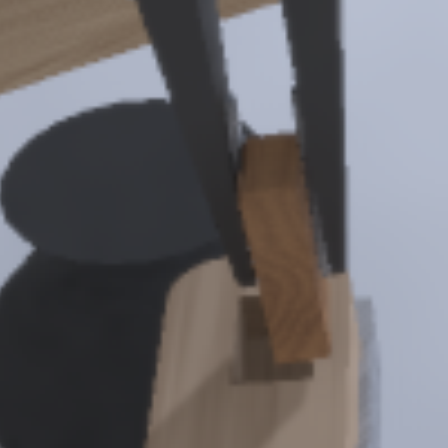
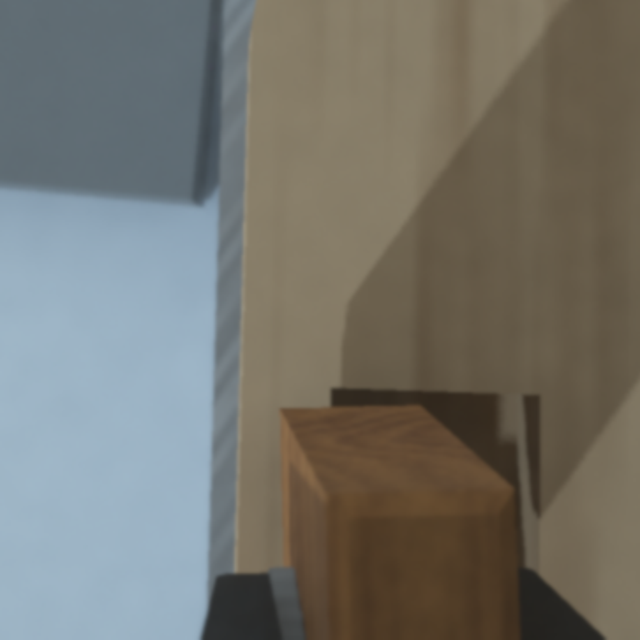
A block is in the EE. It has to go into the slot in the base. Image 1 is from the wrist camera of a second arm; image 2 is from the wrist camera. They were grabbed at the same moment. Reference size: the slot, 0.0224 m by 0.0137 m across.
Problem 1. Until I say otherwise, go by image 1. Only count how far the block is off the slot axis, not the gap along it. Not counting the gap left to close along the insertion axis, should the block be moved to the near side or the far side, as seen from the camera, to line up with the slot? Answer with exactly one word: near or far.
far
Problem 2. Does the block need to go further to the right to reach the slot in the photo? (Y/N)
N
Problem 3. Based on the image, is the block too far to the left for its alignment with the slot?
No
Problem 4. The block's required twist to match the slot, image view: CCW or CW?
CW
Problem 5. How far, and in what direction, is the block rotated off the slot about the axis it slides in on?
3 degrees counterclockwise
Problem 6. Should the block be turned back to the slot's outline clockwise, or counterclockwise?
clockwise
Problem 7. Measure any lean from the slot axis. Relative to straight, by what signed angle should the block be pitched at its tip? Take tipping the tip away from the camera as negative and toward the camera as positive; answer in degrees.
-3°
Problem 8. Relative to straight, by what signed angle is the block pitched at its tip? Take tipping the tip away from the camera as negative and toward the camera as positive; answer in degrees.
+3°
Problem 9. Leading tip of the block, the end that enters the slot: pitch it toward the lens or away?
Away
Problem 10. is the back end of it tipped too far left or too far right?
left
